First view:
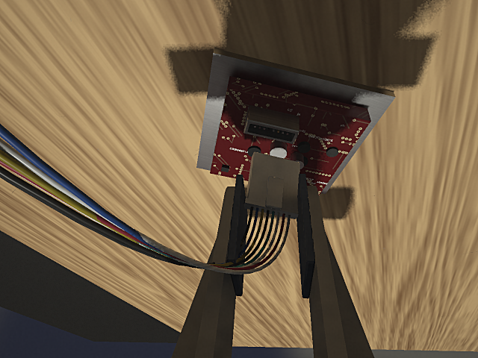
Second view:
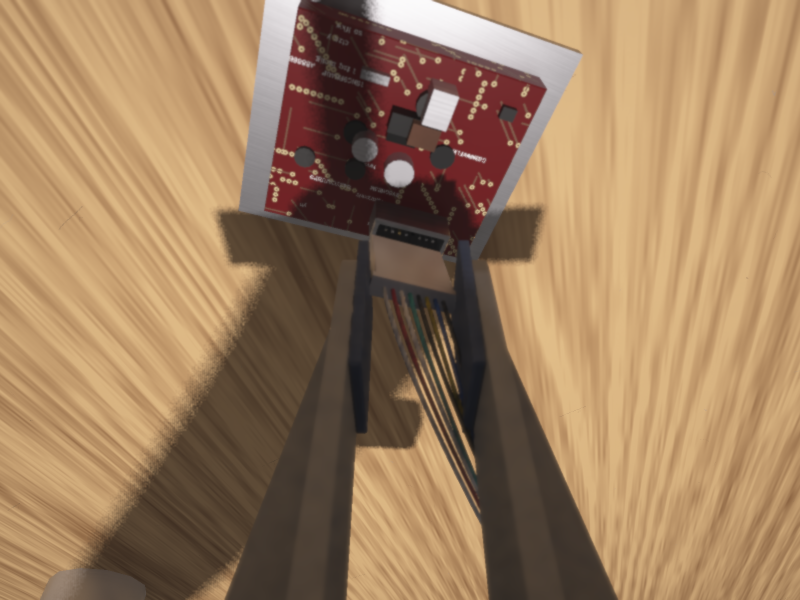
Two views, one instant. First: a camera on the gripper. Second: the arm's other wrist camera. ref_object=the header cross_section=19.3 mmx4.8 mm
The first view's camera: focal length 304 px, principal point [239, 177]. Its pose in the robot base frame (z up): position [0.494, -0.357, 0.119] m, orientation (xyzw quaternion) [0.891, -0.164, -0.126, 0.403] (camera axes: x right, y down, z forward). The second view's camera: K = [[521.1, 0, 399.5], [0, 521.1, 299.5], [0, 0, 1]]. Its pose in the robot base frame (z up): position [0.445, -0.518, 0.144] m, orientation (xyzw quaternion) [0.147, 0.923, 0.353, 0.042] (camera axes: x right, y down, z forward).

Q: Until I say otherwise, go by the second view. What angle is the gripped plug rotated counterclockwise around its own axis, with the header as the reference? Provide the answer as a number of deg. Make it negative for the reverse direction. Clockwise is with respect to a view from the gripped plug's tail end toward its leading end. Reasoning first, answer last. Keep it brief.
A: Across its leading end, its midline runs from [368, 241] to [438, 259]
Matched to the header, that would run from [368, 242] to [438, 258]
So it's rolled about 1° clockwise
Answer: -1

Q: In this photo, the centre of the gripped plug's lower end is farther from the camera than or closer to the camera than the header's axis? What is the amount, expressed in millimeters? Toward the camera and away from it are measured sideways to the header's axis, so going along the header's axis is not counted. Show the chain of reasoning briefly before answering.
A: The second view: leading end at [404, 250], header at [409, 238]
The first view: leading end at [275, 159], header at [271, 132]
Let g be the gap along the axis, d the offset away from the second view's camera, and s the offset to the right in the second view
s ≈ -1.8 mm
In the second view it looks 2.9 mm out along the axis: 0.57 g + 0.82 d + 0.01 s = 2.9
In the first view it looks 10.5 mm out along the axis: 0.66 g - 0.75 d + 0.08 s = 10.5
Solving: g = 11.3 mm, d = -4.3 mm
Answer: closer, 4.3 mm

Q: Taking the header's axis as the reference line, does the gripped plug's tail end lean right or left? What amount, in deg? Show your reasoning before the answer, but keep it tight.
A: Leading end at [404, 250]
20 mm back along its center line: [412, 289]
If it were straight, that would be at [406, 302]
The difference has a component of 6.8 px right
At about 4.37 px/mm, that's 6.8 / 4.37 = 1.6 mm
Its tail end leans asin(1.6 / 20) = 5° that way, so its leading end points left
Answer: right, 5°

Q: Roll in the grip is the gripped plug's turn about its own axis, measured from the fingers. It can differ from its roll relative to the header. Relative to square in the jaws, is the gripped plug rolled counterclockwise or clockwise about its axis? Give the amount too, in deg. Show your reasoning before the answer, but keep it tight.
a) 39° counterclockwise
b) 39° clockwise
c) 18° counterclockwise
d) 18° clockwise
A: Across its leading end, its midline runs from [368, 241] to [438, 259]
Square in the fingers, that would run from [367, 252] to [440, 249]
So it's rolled about 18° clockwise
Answer: d

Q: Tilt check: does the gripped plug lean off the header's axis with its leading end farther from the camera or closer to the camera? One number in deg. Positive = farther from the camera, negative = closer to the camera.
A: +10

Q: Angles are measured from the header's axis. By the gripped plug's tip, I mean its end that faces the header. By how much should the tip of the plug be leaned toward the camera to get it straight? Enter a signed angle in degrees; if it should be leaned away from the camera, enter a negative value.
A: 10°
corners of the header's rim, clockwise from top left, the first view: [249, 123], [295, 133], [291, 141], [247, 132]
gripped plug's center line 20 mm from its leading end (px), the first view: [271, 204]
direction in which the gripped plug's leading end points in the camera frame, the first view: [0.14, -0.86, 0.49]
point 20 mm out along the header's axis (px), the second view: [412, 284]
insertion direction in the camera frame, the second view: [-0.03, -0.66, 0.75]
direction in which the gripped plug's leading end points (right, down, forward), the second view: [-0.09, -0.52, 0.85]
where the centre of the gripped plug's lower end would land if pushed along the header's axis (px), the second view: [402, 226]
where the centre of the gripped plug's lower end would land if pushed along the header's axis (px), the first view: [276, 140]

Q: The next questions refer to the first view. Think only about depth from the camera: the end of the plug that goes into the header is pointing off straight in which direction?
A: Toward the camera

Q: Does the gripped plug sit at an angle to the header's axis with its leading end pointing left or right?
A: right
